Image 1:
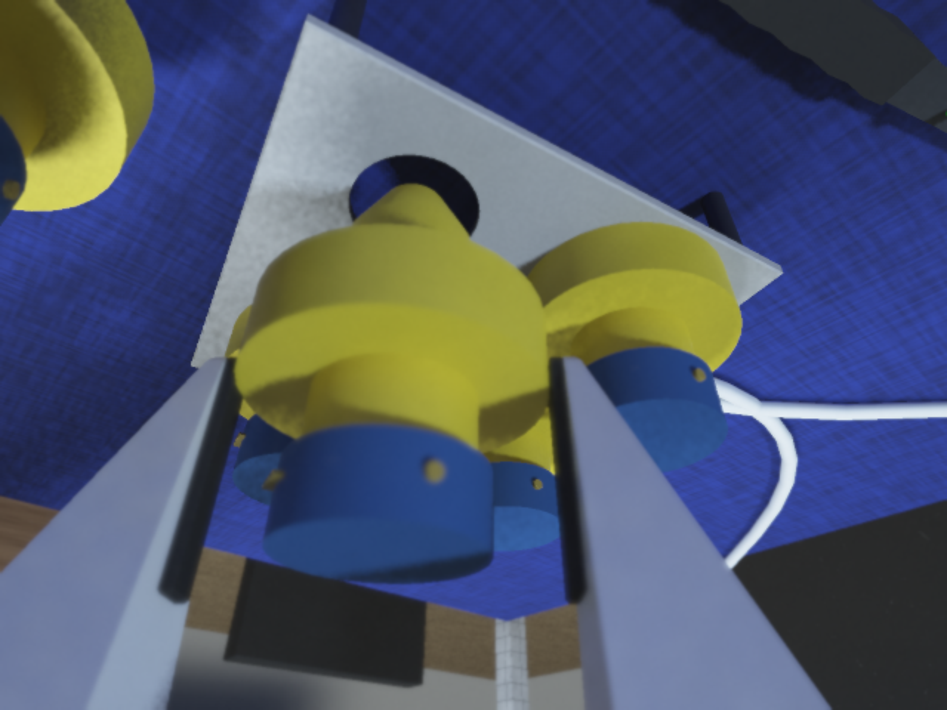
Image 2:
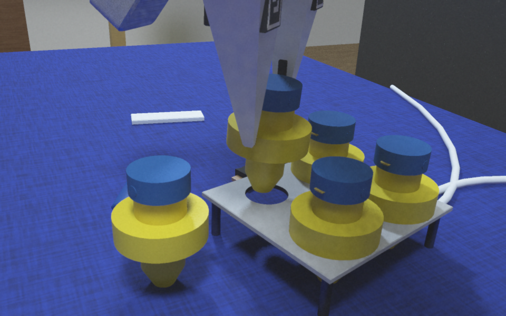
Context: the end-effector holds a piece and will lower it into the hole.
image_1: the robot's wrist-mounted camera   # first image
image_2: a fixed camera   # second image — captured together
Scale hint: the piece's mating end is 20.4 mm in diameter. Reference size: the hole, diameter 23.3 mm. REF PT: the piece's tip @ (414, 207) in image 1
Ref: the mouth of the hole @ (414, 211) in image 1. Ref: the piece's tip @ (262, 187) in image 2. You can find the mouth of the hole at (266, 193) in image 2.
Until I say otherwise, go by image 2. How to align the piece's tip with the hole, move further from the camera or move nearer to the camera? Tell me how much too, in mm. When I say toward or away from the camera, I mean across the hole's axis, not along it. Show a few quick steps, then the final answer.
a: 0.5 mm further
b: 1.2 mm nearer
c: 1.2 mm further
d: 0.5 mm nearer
Image 2: leading end at (262, 187), hole at (266, 193)
Image 1: leading end at (414, 207), hole at (414, 211)
Let g be the gap along the axis, d the offset away from image 2's camera, and s the offset to the right in image 2
s ≈ -2.6 mm
In image 2 it looks 2.8 mm out along the axis: 0.88 g + 0.48 d = 2.8
In image 1 it looks -0.1 mm across the axis (right is positive): 0.9 d + 0.44 s = -0.1
Solving: g = 2.5 mm, d = 1.2 mm
Final answer: b

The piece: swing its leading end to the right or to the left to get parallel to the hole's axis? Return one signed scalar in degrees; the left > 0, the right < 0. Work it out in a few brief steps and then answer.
Leading end at (262, 187)
50 mm back along its center line: (272, 99)
If it were straight, that would be at (267, 98)
The difference has a component of 5.8 px to the right
At about 2.04 px/mm, that's 5.8 / 2.04 = 2.8 mm
Its tail end leans asin(2.8 / 50) = 3° that way, so its leading end points to the left
Final answer: -3

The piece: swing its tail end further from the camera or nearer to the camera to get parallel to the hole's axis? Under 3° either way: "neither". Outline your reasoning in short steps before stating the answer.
Leading end at (262, 187)
50 mm back along its center line: (272, 99)
If it were straight, that would be at (267, 98)
The difference has a component of 1.0 px nearer to the camera
At about 0.61 px/mm, that's 1.0 / 0.61 = 1.6 mm
Its tail end leans asin(1.6 / 50) = 2° that way, so its leading end points further from the camera
Final answer: neither
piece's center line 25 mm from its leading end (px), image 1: (402, 324)
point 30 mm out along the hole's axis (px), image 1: (402, 342)
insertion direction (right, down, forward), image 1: [0.00, -0.79, 0.61]
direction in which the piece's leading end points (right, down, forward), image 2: [-0.10, 0.89, 0.45]
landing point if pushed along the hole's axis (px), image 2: (261, 192)
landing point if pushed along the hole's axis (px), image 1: (414, 198)
